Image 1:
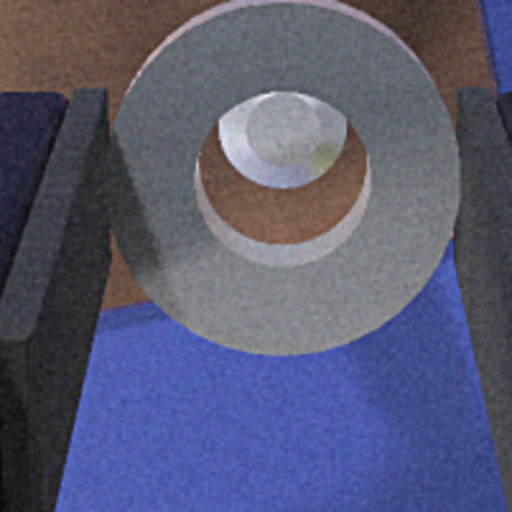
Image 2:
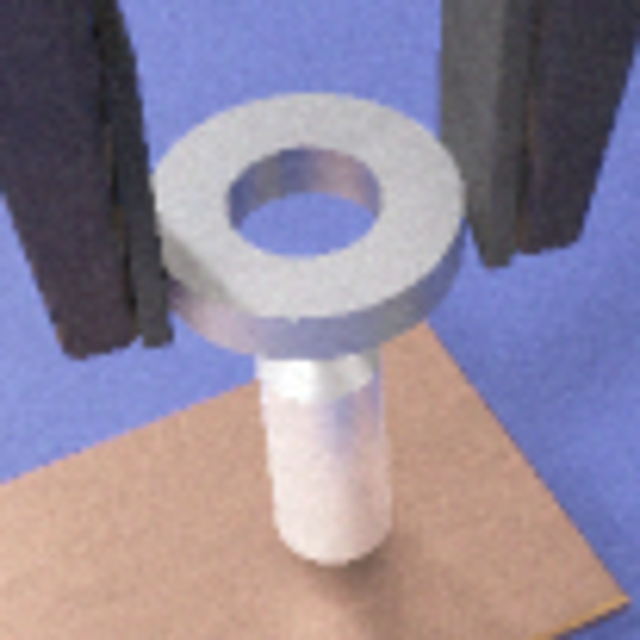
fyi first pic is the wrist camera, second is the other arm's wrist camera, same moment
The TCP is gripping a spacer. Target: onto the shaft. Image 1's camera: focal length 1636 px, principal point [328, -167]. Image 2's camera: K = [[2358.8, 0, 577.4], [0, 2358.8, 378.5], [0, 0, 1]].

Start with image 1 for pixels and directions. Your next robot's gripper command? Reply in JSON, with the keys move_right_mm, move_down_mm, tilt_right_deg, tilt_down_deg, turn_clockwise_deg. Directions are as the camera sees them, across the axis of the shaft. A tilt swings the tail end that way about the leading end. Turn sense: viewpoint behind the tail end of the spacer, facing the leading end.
{"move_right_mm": 0.0, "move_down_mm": 0.0, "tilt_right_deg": 0, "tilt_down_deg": 0, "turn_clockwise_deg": 0}
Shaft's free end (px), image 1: [283, 130]
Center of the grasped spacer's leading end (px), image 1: [283, 162]
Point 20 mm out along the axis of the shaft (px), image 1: [283, 203]
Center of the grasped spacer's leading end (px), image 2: [308, 247]
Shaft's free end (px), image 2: [317, 336]
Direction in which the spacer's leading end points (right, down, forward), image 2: [-0.02, 0.66, 0.75]
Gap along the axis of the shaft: 9.5 mm
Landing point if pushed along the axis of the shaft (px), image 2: [317, 336]
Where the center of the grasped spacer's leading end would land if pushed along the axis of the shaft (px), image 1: [283, 130]
